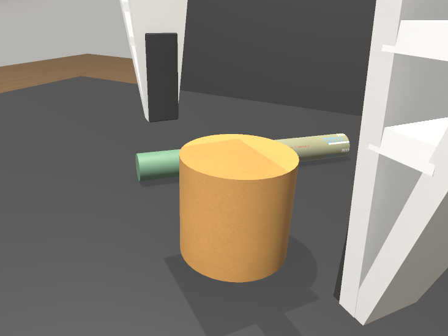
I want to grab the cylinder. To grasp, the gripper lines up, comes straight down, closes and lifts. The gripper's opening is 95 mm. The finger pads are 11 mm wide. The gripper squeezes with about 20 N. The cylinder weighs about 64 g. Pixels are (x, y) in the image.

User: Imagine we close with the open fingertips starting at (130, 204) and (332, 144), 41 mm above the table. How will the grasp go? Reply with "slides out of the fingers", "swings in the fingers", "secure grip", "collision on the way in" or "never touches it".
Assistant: secure grip
